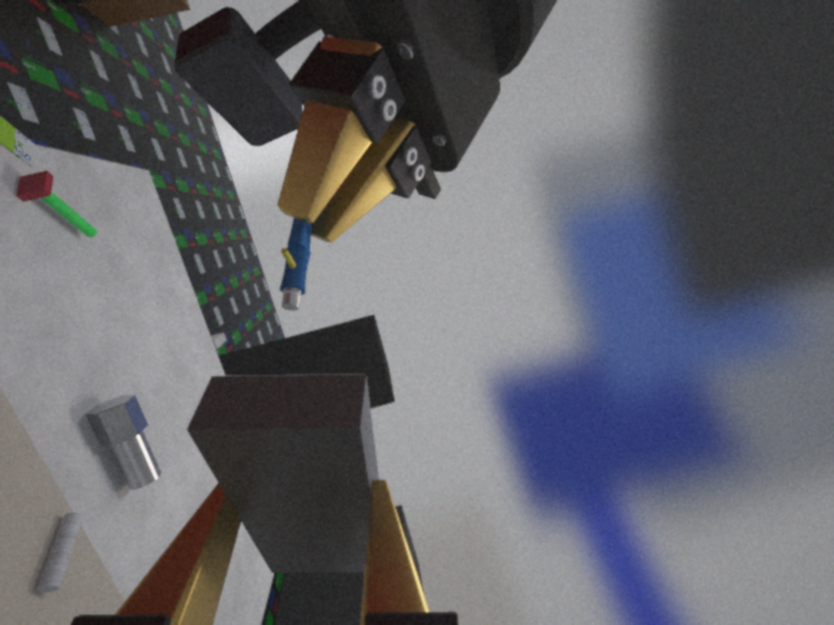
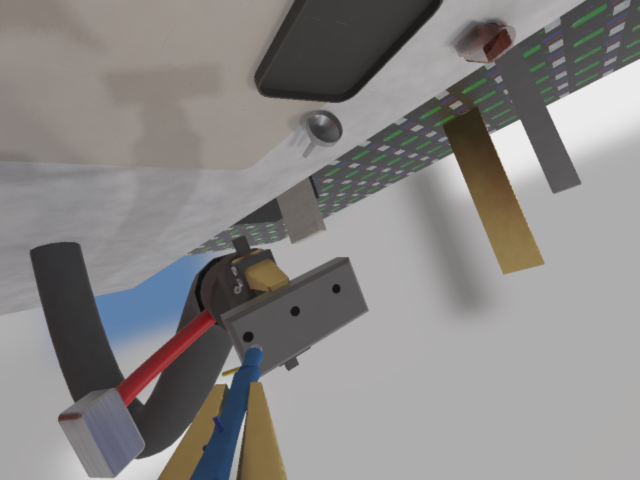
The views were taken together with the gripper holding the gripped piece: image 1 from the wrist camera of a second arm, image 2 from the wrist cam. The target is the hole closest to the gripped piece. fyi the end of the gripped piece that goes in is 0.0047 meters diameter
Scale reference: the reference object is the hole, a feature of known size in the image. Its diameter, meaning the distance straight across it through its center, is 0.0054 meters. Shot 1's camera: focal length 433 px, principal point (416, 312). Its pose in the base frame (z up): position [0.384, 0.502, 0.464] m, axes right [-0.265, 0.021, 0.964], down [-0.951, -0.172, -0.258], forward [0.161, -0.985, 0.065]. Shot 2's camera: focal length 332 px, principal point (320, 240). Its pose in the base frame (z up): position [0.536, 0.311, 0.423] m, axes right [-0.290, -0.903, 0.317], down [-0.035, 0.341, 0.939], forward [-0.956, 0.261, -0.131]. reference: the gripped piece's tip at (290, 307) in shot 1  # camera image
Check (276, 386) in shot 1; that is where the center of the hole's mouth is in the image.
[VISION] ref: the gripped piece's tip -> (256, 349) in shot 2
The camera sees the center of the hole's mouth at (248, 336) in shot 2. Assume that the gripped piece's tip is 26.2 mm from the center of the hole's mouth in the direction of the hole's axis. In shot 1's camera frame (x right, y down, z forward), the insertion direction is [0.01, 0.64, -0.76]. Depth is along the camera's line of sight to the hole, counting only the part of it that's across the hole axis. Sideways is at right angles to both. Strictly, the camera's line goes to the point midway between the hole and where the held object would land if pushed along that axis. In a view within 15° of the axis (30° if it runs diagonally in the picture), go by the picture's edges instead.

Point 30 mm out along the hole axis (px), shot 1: (301, 305)
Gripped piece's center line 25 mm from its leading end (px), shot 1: (301, 229)
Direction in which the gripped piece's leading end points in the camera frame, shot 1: [-0.03, 0.93, -0.37]
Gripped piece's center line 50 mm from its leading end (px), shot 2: (221, 446)
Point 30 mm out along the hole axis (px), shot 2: (266, 353)
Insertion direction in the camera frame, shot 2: [-0.43, 0.05, 0.90]
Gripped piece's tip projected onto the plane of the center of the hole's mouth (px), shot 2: (242, 335)
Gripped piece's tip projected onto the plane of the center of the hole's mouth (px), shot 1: (264, 380)
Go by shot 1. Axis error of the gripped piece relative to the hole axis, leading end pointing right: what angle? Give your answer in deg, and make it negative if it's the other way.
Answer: 9
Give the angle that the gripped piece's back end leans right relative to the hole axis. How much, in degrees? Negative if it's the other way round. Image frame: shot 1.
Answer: -9
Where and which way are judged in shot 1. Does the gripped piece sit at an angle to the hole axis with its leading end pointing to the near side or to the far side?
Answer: Far side
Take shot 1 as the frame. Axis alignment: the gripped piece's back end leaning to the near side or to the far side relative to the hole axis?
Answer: Near side
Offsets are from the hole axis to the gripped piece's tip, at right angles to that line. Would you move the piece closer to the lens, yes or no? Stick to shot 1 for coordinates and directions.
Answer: No
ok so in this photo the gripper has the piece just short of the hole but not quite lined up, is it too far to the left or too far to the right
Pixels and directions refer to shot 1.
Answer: too far to the left
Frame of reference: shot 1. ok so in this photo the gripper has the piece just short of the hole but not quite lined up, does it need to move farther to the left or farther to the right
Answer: farther to the right
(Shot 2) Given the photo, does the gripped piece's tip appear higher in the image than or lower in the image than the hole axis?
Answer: Higher
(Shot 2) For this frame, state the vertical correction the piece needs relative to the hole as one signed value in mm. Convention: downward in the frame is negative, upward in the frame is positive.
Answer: -1.0 mm
